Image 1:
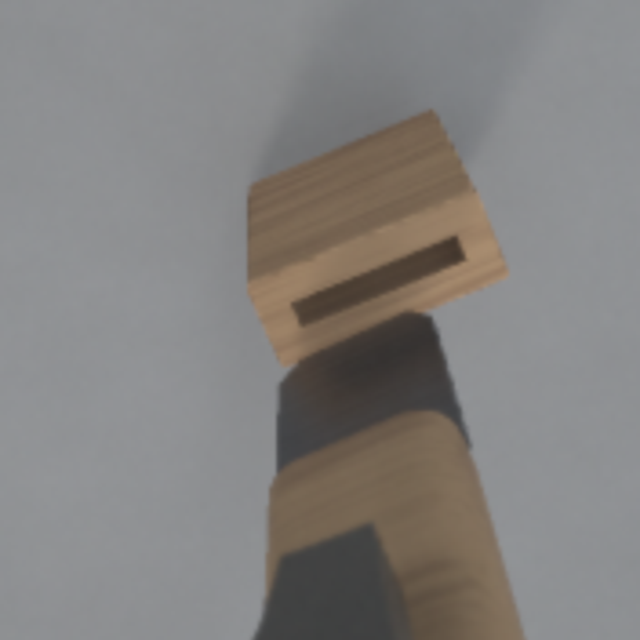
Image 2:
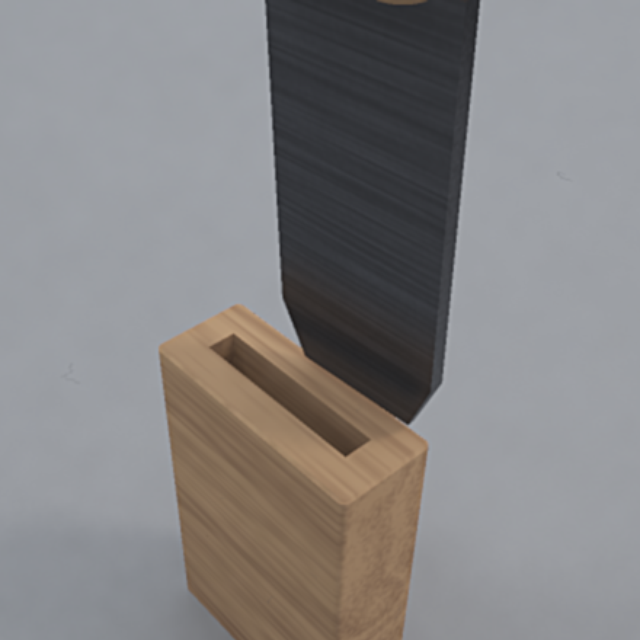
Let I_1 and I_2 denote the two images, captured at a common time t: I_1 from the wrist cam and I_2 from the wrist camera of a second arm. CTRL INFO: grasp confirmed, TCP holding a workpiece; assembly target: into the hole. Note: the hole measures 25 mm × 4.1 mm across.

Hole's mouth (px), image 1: (378, 281)
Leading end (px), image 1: (355, 337)
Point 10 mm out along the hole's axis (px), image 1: (384, 306)
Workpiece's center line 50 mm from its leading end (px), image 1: (373, 482)
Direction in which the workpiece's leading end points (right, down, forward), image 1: [0.06, -0.14, 0.99]
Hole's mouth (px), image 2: (285, 390)
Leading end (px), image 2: (357, 387)
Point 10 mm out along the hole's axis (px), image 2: (285, 327)
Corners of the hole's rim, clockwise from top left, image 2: (208, 347), (233, 333), (371, 439), (345, 457)
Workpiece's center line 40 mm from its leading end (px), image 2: (361, 76)
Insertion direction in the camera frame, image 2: [0.02, 0.75, 0.66]
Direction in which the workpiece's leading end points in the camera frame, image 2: [0.05, 0.73, 0.68]
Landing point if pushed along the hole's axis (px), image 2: (356, 394)
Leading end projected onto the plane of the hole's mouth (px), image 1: (354, 335)

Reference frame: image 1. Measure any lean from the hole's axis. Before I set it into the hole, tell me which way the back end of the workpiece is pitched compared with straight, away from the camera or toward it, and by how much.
Toward the camera by 3°

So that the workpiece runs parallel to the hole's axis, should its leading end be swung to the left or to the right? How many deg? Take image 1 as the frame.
Left, 1°

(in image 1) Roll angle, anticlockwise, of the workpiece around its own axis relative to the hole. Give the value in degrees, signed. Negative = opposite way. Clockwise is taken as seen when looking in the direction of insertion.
3

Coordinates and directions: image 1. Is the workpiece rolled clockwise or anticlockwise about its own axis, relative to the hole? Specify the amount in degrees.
Anticlockwise, 3°

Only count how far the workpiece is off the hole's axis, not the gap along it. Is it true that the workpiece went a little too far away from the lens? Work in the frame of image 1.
Yes
